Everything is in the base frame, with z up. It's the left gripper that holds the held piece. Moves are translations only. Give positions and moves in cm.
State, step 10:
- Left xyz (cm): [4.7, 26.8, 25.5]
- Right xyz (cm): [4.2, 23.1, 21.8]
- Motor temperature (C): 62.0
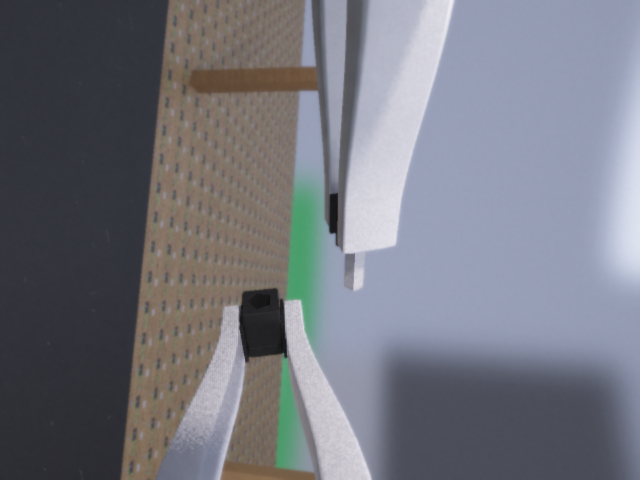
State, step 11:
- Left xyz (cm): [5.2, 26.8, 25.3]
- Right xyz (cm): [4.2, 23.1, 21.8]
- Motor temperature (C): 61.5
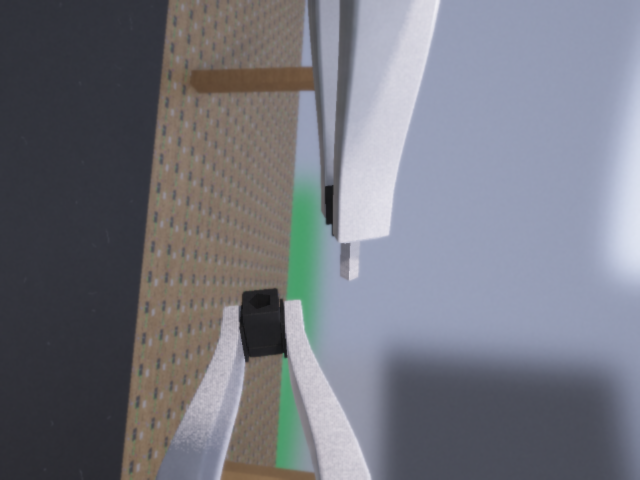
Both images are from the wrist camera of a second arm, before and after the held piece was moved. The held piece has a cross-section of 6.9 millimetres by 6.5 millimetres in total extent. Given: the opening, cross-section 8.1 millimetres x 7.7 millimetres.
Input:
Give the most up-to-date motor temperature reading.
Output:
61.5 C
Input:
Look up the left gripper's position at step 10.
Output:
[4.7, 26.8, 25.5]
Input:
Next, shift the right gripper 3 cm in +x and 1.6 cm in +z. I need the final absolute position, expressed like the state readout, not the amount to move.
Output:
[7.2, 23.1, 23.4]
